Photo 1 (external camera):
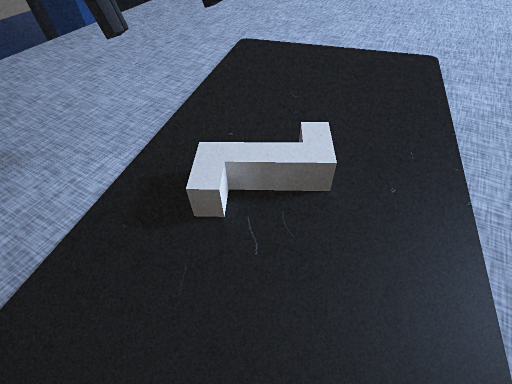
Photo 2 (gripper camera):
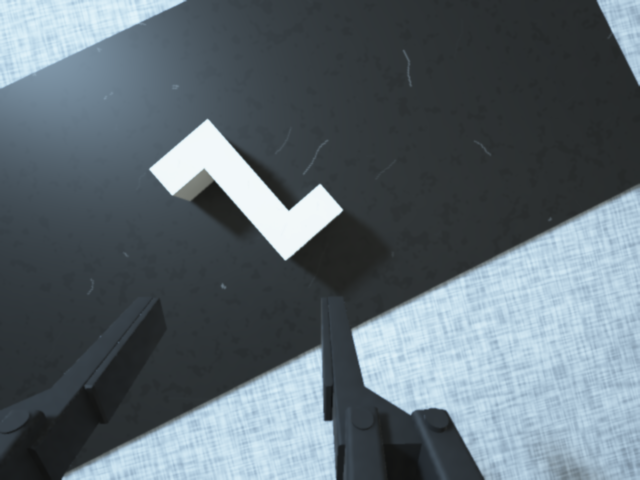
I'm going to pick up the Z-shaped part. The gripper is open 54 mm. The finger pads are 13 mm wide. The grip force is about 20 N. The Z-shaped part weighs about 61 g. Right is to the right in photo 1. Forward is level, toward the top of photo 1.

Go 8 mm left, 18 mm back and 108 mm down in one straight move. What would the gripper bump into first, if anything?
The table
